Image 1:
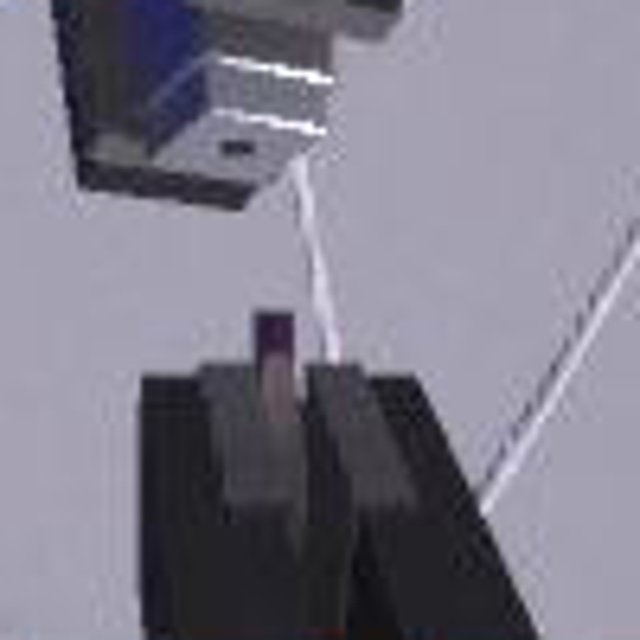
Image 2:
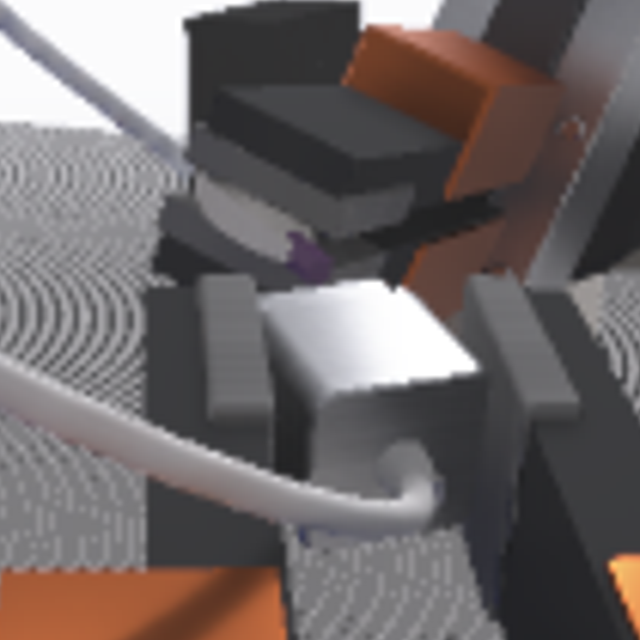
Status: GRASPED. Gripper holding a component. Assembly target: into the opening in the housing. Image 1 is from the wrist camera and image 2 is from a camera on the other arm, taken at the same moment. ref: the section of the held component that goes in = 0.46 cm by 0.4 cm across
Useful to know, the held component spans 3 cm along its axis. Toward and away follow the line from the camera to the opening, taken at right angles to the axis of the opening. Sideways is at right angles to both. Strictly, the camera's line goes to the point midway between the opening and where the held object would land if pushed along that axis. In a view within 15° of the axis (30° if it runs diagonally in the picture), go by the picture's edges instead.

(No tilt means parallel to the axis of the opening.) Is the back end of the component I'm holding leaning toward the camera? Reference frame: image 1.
No.
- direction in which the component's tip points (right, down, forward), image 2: [0.46, 0.52, -0.72]
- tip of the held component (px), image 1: x=272, y=311
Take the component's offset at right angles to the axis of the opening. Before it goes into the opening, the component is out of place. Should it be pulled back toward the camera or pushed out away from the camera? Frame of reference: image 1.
Pushed out
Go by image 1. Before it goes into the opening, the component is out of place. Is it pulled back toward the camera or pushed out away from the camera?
Pulled back
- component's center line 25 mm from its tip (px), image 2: x=225, y=192
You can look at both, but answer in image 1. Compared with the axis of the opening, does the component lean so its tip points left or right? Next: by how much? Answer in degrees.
right, 2°
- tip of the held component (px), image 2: x=320, y=271
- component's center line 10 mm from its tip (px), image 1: x=273, y=408
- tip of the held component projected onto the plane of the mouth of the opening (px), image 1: x=261, y=110
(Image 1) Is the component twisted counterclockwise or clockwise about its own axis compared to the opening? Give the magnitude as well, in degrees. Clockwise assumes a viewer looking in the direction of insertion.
Unclear from this view: somewhere between 4° counterclockwise and 46° counterclockwise. I'd look again from closer, or from another side.
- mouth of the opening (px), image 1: x=235, y=149
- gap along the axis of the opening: 23 mm
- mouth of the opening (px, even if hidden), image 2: x=310, y=350
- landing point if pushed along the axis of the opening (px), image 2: x=395, y=355
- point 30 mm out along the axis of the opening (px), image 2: x=223, y=241
